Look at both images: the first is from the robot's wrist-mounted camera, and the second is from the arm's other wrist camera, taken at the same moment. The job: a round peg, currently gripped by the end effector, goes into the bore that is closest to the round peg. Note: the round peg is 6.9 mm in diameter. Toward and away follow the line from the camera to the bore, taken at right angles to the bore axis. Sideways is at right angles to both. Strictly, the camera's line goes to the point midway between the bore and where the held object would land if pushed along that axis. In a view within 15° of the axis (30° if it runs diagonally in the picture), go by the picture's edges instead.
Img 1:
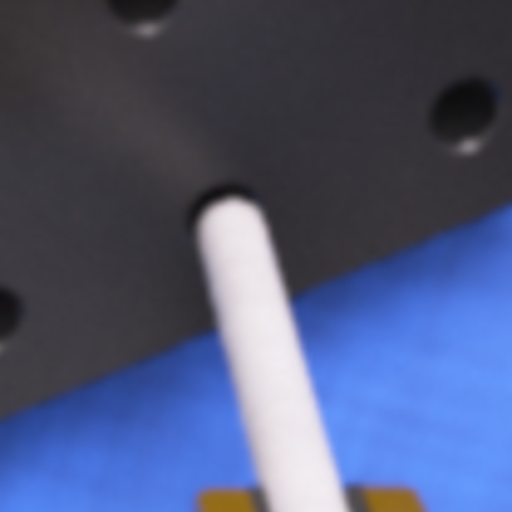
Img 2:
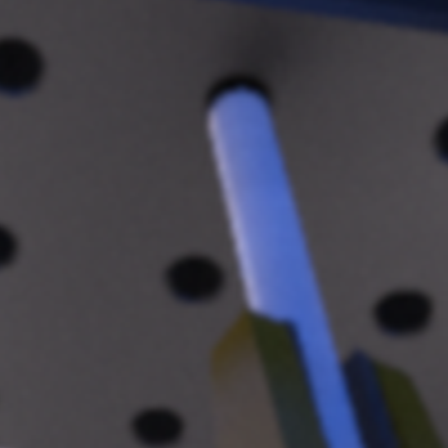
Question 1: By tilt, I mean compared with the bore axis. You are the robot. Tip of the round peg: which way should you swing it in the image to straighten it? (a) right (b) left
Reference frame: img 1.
b

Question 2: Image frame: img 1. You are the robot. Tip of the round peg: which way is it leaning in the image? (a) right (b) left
a

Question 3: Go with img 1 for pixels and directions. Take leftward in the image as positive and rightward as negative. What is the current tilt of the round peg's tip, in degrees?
-9°
